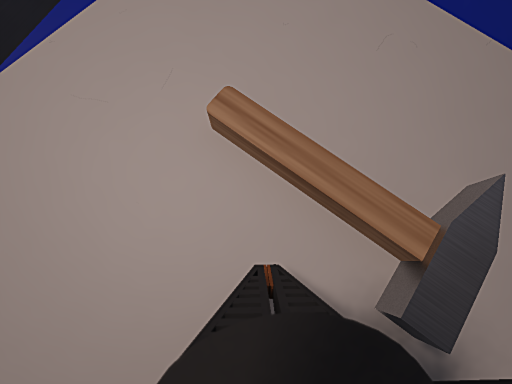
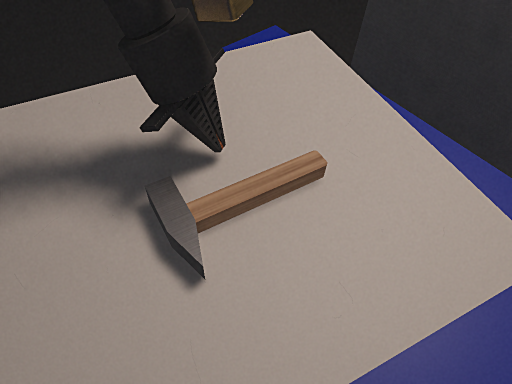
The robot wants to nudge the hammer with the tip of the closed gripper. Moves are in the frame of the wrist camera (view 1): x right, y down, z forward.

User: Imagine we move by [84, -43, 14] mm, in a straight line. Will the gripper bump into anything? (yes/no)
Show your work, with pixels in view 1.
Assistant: Path of the gripper's tip: [266, 270] to [403, 192]
Height above the table: 14 mm to 14 mm
After 54 mm, a finger hits the hammer at [358, 219].
Answer: yes

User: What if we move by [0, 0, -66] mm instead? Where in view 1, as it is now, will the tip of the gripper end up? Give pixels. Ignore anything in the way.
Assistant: [276, 341]
